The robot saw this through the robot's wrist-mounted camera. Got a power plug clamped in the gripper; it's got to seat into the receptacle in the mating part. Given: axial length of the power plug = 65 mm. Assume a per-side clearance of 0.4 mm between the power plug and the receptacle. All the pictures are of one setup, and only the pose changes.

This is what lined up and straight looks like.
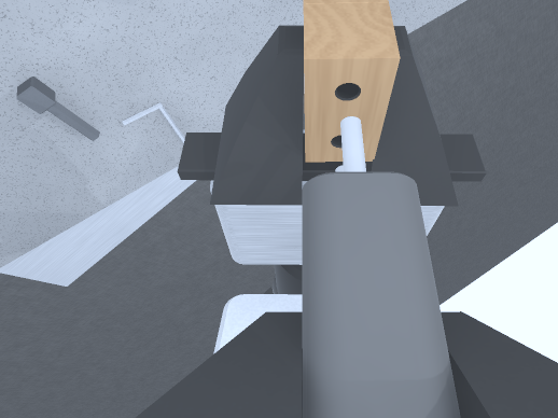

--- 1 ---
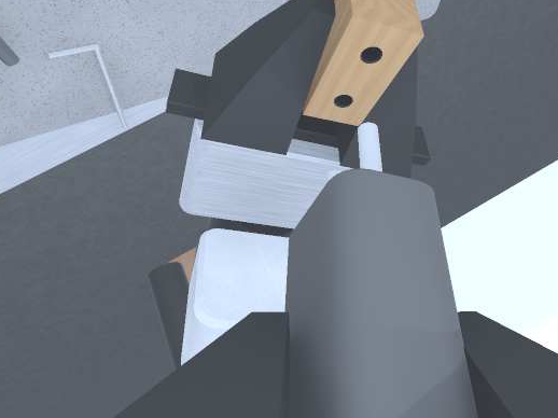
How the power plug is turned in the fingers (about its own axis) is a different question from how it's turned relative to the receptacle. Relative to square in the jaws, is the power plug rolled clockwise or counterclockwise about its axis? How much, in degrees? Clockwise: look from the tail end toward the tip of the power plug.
19° clockwise

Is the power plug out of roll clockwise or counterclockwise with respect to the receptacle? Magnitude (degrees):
0°

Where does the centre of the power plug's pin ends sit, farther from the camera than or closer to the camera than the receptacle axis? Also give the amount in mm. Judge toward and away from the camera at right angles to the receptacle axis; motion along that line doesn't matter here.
4.5 mm closer

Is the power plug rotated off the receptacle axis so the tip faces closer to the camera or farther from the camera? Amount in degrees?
3° farther

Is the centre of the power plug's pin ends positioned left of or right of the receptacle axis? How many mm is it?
3.5 mm left
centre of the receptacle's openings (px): (356, 79)
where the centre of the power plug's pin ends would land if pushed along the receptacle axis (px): (342, 69)

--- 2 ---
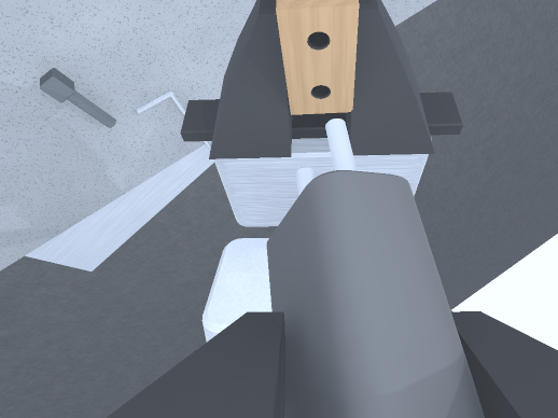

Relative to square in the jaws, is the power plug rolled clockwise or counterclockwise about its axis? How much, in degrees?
21° clockwise

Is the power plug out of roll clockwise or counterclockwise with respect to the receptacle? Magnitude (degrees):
24° clockwise

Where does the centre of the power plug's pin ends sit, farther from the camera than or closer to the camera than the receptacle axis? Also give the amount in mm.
1.6 mm closer

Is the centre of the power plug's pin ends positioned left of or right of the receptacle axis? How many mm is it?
1.1 mm left
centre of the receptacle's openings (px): (319, 68)
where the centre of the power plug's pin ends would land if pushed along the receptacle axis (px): (315, 64)

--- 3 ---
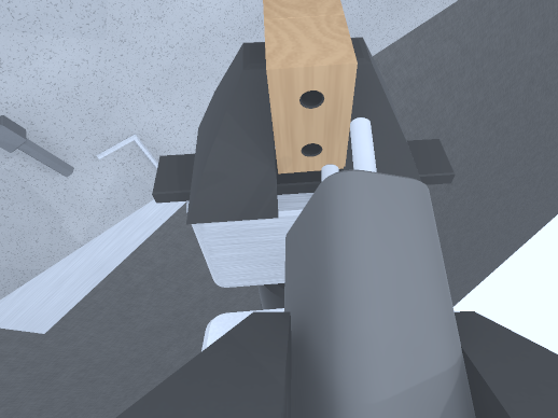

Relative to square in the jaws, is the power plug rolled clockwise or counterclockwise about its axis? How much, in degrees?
17° clockwise

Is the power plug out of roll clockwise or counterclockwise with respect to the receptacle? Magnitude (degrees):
17° clockwise

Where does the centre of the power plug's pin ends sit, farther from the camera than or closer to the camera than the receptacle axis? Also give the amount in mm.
1.8 mm closer

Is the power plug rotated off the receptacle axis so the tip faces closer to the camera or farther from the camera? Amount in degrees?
3° closer

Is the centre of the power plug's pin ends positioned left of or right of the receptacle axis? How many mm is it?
6.8 mm right
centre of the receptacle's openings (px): (311, 126)
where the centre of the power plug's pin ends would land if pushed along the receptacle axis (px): (337, 117)

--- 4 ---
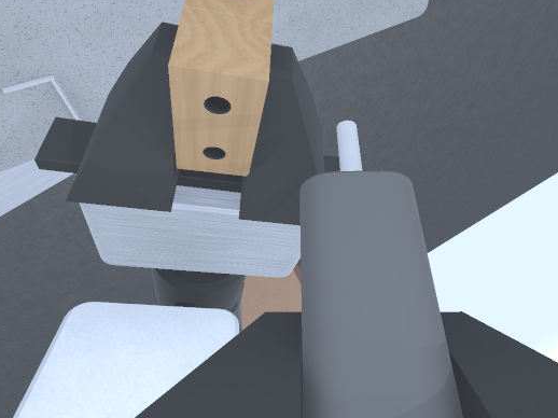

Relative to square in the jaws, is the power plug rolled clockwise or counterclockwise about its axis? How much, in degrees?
0°

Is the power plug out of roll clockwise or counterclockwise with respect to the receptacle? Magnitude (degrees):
14° counterclockwise

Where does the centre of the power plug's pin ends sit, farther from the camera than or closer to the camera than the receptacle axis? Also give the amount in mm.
1.0 mm farther

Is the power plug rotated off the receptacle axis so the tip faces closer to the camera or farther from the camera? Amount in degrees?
3° farther

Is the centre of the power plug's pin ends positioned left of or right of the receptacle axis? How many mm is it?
30.5 mm right
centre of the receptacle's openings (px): (215, 131)
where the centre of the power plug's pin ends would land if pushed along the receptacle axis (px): (342, 138)

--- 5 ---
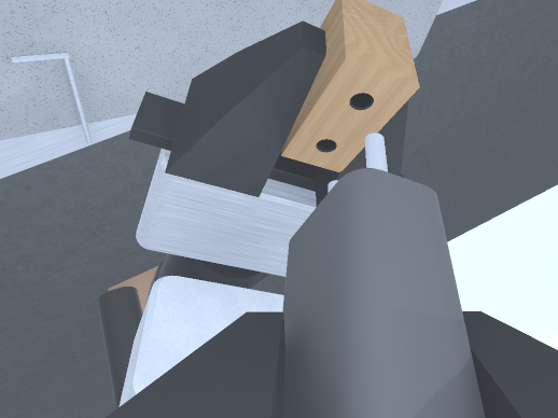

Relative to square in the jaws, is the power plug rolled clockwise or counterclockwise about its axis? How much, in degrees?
24° clockwise

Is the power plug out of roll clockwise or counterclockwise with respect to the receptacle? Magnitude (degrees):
1° counterclockwise

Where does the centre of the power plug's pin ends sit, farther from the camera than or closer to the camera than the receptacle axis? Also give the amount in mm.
1.3 mm farther

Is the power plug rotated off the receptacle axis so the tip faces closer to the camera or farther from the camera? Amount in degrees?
5° farther

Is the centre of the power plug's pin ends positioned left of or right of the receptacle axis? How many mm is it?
2.2 mm right
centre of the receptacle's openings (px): (342, 125)
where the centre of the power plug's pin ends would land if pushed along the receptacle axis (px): (351, 127)

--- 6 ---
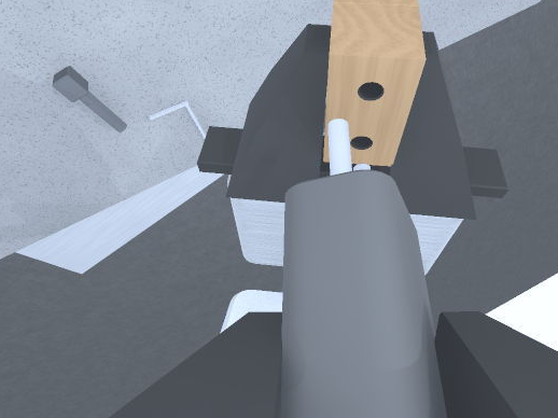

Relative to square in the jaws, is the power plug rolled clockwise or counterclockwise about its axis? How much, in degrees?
22° counterclockwise

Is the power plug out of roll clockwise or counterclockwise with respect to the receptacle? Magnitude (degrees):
22° counterclockwise

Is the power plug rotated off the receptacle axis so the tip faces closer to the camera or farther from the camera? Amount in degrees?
2° closer

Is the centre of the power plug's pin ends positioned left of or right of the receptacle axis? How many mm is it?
3.5 mm left
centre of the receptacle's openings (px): (365, 119)
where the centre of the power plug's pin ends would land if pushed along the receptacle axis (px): (351, 119)
